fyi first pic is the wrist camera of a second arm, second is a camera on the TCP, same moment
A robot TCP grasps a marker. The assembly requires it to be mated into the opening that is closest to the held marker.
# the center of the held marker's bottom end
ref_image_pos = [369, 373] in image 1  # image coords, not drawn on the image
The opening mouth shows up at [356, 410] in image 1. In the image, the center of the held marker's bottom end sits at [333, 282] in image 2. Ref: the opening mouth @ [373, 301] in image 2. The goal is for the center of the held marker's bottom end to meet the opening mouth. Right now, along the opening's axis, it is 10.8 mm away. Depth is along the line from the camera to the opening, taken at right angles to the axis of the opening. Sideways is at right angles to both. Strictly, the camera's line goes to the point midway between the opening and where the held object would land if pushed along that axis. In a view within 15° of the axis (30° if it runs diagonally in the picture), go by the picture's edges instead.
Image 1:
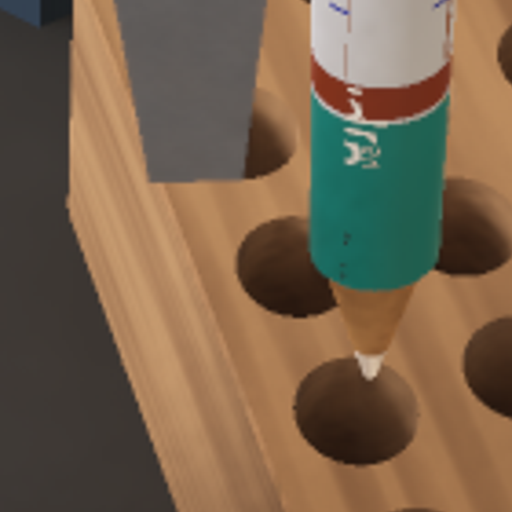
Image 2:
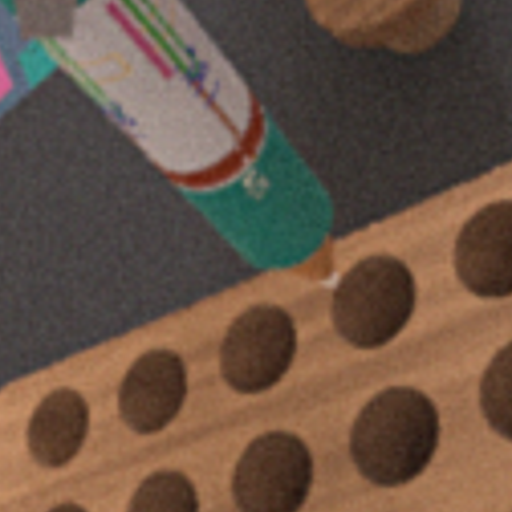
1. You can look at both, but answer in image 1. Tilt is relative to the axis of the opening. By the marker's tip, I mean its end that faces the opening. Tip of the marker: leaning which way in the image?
Right
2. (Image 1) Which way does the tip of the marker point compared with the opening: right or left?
Right
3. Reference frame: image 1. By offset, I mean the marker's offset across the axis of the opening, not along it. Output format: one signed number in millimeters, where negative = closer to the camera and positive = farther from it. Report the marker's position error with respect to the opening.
-1
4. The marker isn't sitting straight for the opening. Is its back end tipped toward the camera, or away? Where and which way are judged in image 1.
Away
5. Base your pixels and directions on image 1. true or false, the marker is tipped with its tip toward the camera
true
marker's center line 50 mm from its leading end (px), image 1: [381, 62]
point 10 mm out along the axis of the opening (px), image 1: [365, 370]
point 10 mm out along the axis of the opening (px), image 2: [341, 282]
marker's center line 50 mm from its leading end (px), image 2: [203, 128]
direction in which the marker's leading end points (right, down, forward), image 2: [0.54, 0.40, 0.74]
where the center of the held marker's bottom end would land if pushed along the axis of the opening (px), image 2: [367, 303]
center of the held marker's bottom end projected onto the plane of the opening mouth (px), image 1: [359, 417]
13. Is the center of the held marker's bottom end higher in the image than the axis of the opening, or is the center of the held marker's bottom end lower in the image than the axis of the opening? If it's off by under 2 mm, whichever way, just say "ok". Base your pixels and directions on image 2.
ok
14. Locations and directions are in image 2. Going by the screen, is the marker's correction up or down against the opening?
The correction is up on the screen.
